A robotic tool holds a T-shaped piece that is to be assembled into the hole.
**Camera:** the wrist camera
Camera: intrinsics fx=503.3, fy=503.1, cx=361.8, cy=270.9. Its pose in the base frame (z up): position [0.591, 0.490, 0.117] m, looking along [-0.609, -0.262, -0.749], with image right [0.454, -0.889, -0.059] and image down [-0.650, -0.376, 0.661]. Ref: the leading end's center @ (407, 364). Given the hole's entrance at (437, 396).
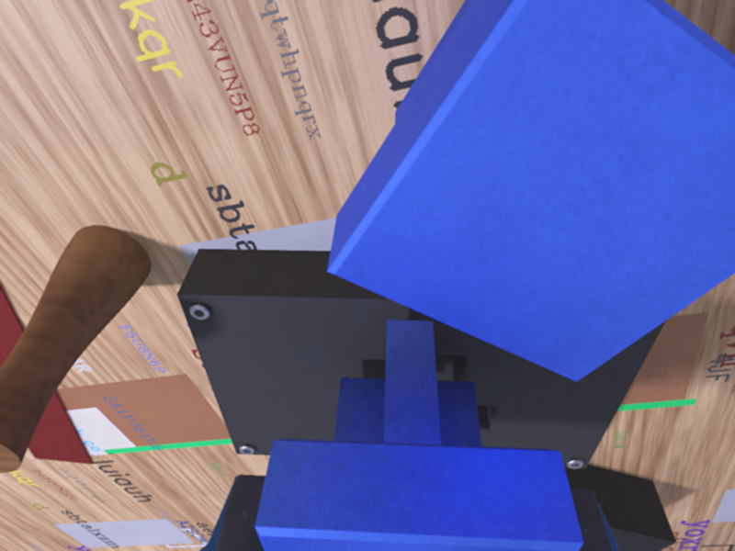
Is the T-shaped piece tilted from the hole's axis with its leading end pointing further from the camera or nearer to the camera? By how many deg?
Further, 0.2 degrees
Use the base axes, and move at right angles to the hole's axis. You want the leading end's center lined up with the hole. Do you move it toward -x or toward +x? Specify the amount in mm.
-x, 17 mm
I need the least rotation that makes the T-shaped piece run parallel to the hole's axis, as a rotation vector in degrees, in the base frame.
[0, 0, 0]
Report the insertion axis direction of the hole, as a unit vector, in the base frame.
[0.00, 0.00, -1.00]
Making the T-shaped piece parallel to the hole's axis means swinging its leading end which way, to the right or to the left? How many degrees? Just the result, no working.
Right, 0.1 degrees
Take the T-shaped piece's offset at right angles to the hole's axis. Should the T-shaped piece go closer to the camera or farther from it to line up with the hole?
Farther
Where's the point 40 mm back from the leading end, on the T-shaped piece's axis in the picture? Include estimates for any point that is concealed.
(409, 508)
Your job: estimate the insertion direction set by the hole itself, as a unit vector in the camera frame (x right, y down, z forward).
[0.06, -0.66, 0.75]
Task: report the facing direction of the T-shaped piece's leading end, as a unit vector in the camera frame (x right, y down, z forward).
[0.06, -0.66, 0.75]
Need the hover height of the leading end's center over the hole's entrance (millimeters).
7 mm
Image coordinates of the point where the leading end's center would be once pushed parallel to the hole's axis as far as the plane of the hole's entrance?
(407, 345)
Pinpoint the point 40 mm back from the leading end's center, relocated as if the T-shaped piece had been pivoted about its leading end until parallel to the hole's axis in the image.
(408, 508)
